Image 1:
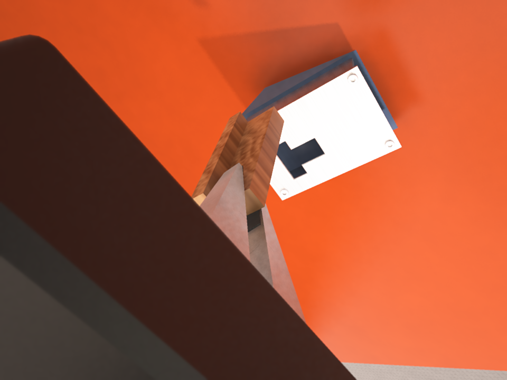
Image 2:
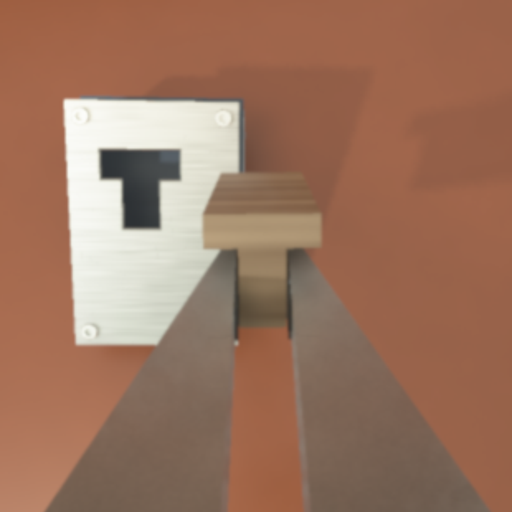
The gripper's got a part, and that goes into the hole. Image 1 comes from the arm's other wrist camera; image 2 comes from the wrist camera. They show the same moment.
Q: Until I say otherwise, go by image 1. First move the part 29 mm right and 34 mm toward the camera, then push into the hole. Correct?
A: No. That move goes the wrong way. Move the part 29 mm right and 34 mm away from the camera. Then push it straight in.
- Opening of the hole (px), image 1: (301, 155)
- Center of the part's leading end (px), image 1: (260, 124)
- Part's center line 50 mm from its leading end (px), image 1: (245, 170)
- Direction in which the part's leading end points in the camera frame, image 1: [0.16, -0.56, 0.81]
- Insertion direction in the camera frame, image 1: [0.16, -0.56, 0.81]
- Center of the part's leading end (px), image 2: (261, 212)
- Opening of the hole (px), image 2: (140, 189)
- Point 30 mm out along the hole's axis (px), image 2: (126, 202)
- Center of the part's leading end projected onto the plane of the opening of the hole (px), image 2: (261, 197)
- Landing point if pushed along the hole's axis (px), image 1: (268, 101)
